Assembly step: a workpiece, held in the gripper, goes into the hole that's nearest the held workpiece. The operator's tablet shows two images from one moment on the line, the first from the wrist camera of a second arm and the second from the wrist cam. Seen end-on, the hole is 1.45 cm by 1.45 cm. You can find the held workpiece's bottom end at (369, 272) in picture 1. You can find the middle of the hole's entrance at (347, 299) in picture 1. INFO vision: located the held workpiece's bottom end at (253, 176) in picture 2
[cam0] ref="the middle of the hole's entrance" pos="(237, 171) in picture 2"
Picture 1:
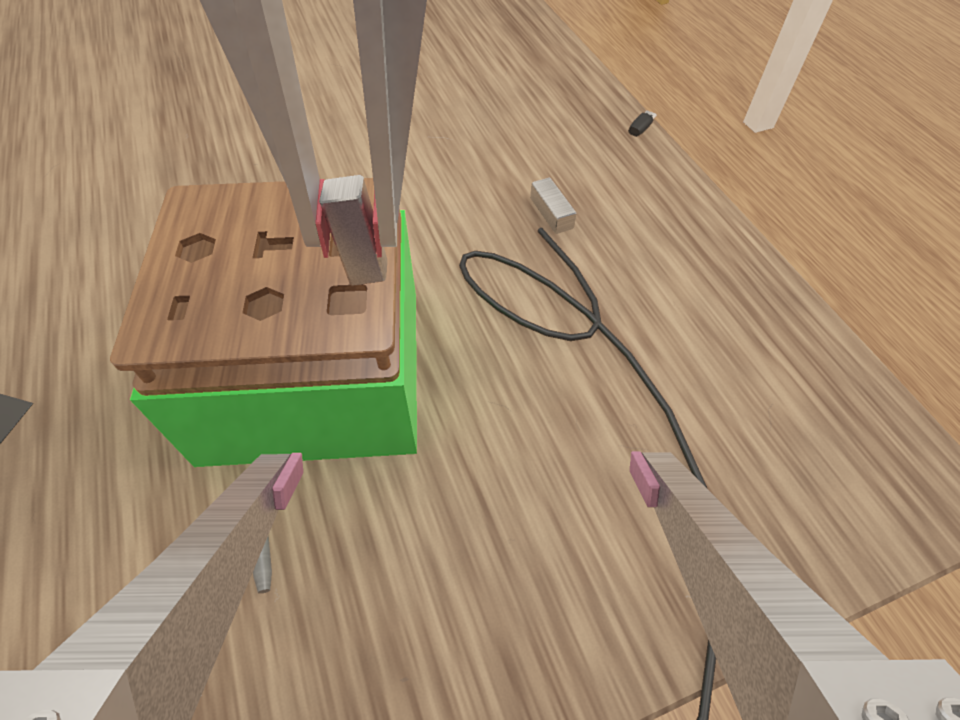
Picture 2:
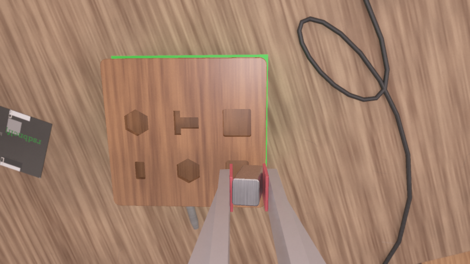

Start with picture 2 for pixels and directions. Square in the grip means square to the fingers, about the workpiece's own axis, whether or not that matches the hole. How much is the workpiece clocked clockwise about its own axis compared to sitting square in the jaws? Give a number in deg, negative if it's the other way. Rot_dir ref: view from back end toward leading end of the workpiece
1
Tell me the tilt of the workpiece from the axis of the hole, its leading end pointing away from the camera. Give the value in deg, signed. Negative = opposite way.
7
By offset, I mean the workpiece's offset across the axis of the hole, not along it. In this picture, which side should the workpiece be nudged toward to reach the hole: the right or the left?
It should be nudged toward the left.
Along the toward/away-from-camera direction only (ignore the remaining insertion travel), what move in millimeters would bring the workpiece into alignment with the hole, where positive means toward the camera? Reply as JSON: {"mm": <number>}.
{"mm": -2.3}
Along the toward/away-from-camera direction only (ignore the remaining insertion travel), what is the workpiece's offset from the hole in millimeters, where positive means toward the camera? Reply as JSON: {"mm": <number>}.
{"mm": 2.3}
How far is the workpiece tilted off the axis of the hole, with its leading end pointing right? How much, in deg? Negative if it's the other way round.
7
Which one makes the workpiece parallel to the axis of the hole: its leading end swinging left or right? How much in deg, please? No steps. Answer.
left, 7°
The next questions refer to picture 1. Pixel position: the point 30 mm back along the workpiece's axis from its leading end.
(345, 200)
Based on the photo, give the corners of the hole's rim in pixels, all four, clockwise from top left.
(329, 285), (367, 283), (366, 313), (326, 315)
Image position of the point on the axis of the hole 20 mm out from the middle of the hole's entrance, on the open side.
(336, 261)
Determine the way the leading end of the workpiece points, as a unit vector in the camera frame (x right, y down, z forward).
[0.11, 0.66, 0.75]
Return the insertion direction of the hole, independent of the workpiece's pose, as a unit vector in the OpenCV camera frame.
[0.00, 0.56, 0.83]
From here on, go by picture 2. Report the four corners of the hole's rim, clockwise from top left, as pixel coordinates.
(225, 160), (249, 160), (249, 182), (225, 182)
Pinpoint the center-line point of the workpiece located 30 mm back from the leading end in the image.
(246, 190)
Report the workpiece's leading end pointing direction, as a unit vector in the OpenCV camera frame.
[0.16, -0.10, 0.98]
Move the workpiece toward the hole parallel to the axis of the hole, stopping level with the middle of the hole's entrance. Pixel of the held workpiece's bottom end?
(253, 169)
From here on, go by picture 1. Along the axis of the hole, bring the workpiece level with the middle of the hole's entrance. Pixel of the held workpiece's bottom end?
(374, 294)
